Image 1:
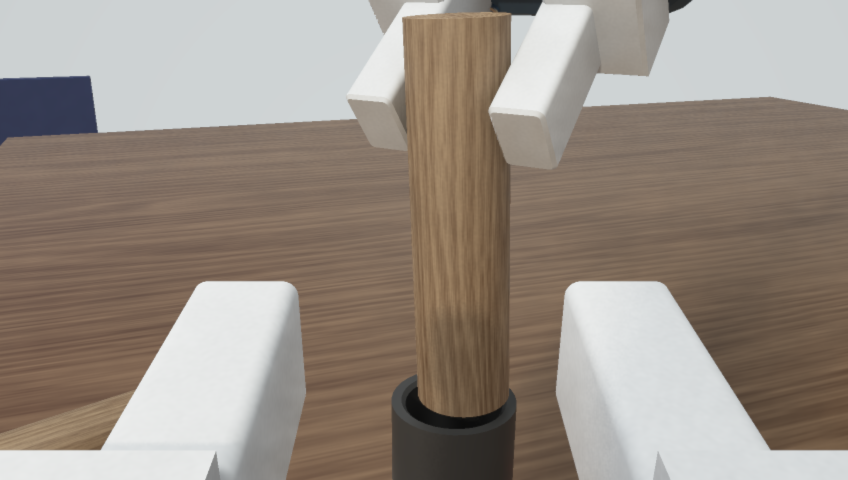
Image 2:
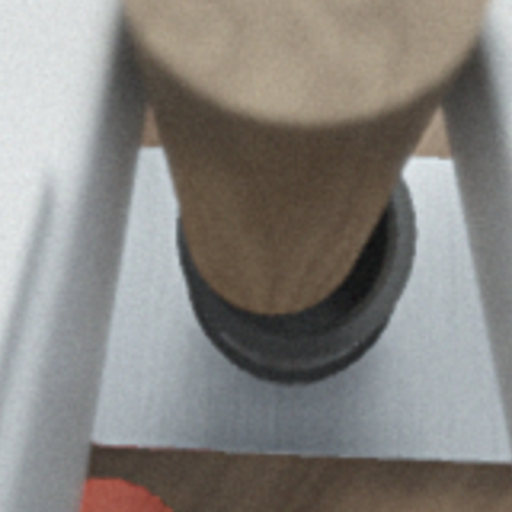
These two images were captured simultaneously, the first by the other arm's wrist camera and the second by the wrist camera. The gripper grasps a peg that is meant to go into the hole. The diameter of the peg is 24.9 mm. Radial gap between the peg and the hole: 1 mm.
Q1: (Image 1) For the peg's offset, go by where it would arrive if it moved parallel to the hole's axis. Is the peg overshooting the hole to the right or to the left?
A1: right
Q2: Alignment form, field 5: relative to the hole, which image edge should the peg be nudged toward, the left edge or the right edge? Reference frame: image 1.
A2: Left edge
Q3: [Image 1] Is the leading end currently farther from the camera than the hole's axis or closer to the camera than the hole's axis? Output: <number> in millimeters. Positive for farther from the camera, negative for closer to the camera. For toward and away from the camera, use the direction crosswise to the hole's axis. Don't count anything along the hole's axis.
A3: -2
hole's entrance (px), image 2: (296, 226)
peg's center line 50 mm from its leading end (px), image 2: (284, 125)
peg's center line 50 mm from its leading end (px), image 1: (460, 217)
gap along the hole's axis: 4 mm
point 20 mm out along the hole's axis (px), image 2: (298, 204)
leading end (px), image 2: (274, 218)
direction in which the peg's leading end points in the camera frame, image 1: [0.04, 0.94, 0.33]
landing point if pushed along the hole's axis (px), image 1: (463, 403)
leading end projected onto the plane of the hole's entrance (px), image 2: (274, 222)
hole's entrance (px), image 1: (453, 399)
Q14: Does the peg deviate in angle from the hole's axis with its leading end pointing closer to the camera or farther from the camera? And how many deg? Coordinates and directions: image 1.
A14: farther, 1 deg
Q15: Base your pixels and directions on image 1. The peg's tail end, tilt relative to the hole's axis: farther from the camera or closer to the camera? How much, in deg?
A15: closer, 1 deg
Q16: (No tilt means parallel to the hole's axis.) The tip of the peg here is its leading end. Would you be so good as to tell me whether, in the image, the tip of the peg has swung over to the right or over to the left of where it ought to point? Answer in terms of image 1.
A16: It has swung 2° over to the right.
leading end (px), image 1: (463, 391)
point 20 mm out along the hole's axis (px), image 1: (455, 333)
